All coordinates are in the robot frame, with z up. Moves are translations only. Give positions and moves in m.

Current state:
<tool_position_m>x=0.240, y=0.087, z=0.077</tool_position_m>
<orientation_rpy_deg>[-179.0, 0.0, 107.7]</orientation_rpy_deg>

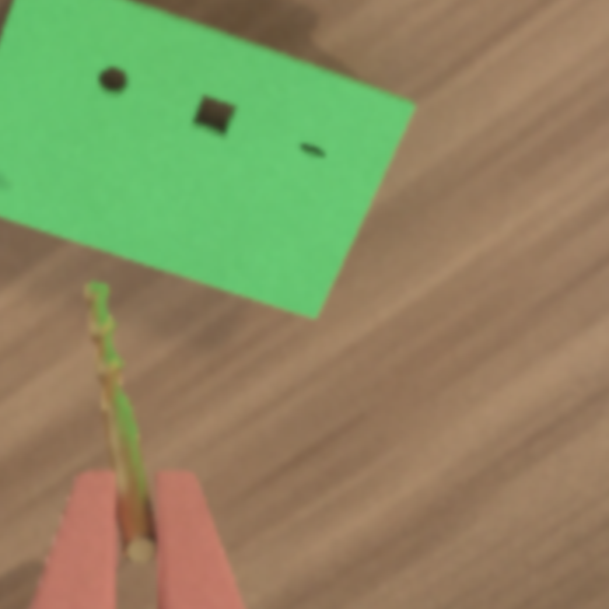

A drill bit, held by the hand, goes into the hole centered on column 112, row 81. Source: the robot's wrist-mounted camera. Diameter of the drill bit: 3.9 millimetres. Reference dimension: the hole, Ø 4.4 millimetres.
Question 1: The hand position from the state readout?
x=0.240, y=0.087, z=0.077

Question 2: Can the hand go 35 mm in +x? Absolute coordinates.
x=0.275, y=0.087, z=0.077
